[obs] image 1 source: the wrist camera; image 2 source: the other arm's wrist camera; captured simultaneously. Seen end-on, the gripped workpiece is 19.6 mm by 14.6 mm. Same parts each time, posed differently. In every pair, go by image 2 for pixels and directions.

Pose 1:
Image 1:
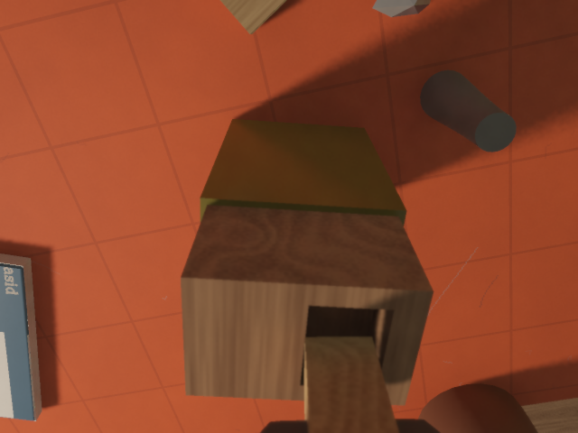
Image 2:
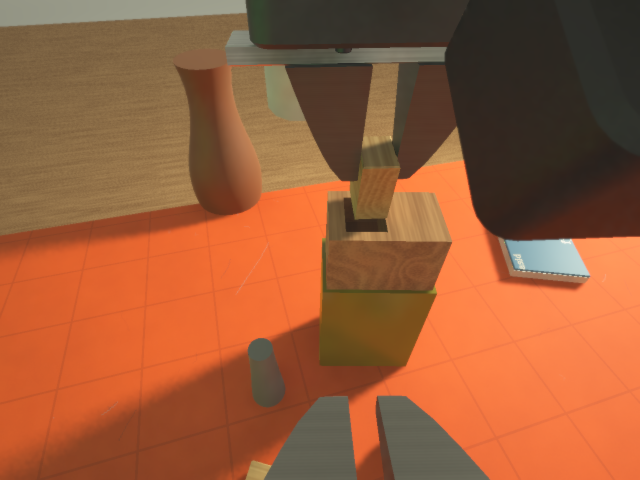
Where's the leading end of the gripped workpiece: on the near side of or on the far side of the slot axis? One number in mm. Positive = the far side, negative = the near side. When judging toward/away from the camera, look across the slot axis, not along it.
5.1
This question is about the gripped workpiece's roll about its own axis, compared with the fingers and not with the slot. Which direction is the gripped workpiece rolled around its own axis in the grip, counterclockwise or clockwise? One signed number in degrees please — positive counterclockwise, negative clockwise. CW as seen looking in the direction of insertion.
0
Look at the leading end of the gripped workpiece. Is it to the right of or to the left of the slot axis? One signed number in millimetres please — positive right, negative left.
0.5
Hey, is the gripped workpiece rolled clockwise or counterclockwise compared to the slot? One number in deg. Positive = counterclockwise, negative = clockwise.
4
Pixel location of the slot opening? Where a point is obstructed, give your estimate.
(364, 214)
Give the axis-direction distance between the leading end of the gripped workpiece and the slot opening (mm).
2.2 mm

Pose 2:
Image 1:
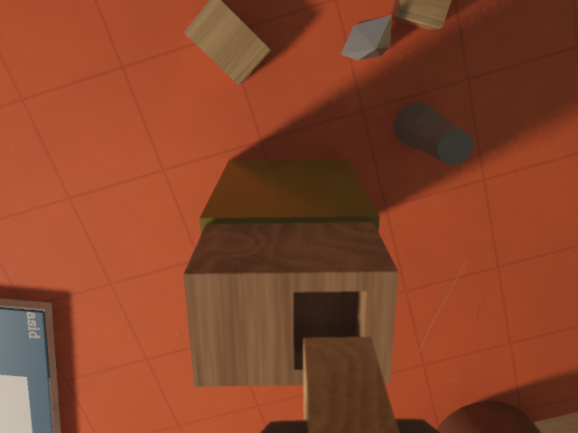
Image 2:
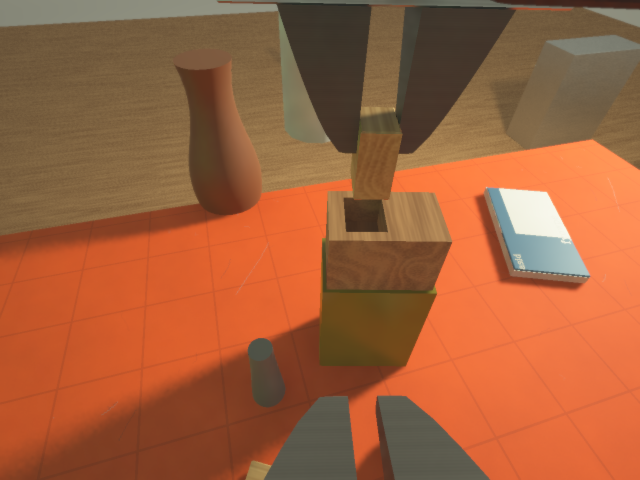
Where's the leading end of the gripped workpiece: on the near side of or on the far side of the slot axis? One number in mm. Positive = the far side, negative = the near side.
0.0
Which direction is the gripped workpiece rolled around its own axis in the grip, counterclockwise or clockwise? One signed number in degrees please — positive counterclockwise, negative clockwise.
0
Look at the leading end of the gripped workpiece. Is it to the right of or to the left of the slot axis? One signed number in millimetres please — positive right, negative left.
0.0
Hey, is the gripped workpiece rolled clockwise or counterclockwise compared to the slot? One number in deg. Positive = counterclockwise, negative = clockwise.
0
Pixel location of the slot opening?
(364, 214)
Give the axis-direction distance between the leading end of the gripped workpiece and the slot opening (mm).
16.2 mm

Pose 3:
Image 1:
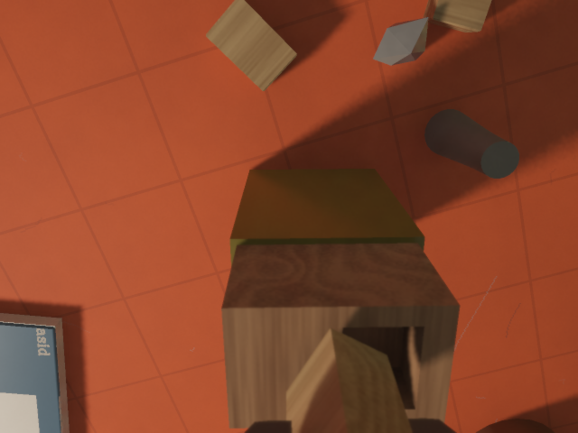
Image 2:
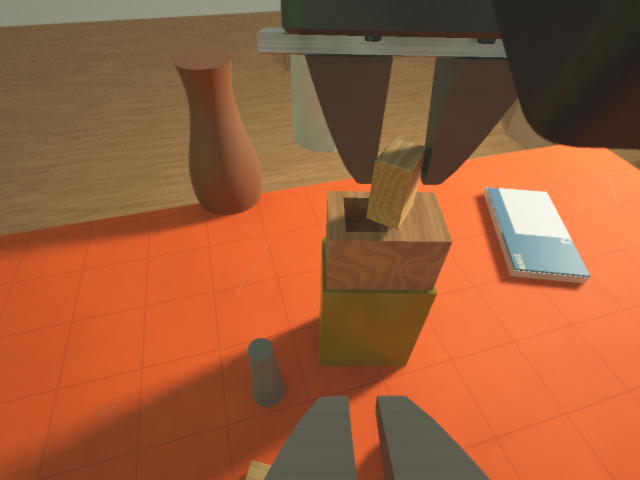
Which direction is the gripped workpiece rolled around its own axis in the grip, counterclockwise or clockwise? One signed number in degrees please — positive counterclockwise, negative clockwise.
-30
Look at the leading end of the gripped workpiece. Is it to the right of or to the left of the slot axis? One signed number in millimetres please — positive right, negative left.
11.1
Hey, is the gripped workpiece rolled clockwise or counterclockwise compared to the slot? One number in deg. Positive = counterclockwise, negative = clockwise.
-30
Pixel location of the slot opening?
(364, 214)
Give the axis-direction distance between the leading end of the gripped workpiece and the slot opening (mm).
3.3 mm

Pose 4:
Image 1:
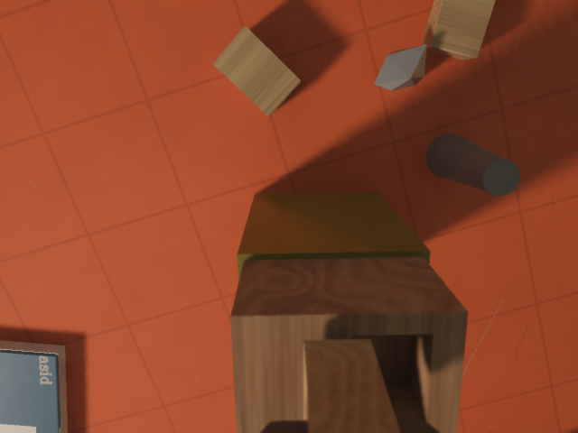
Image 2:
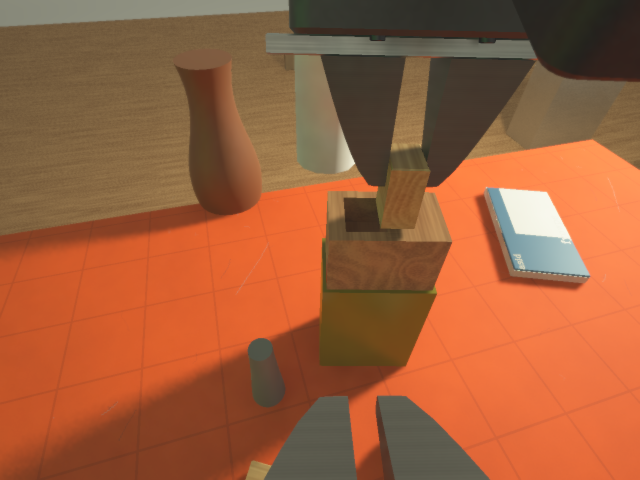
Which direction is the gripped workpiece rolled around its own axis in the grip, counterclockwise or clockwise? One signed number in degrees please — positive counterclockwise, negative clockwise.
0
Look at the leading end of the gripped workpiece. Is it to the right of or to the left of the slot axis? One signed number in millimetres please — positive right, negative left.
13.1
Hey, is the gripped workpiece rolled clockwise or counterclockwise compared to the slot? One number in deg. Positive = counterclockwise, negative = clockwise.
0
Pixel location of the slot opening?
(364, 214)
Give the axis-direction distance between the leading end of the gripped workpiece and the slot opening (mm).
1.9 mm
